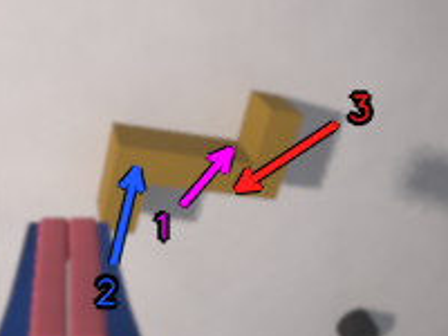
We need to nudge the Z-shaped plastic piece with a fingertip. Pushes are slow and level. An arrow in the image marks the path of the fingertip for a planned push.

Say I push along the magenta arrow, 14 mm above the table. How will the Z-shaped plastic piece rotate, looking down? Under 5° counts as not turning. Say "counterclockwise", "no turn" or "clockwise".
counterclockwise
